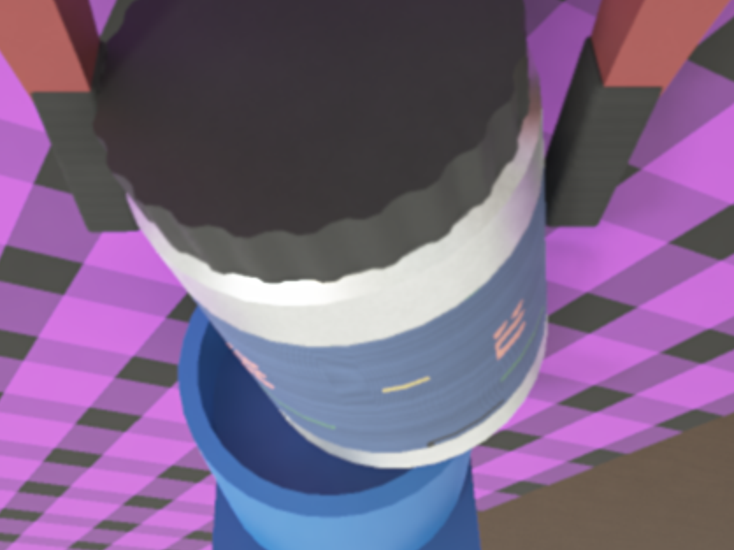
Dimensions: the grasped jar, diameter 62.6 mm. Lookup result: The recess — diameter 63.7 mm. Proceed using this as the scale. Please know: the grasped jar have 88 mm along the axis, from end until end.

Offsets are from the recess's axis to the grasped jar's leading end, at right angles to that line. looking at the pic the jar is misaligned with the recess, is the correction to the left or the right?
to the left
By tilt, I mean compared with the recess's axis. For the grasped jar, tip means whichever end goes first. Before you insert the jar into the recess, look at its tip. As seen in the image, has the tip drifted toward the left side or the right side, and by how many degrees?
The right side, 9.2 degrees
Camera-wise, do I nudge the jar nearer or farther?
farther
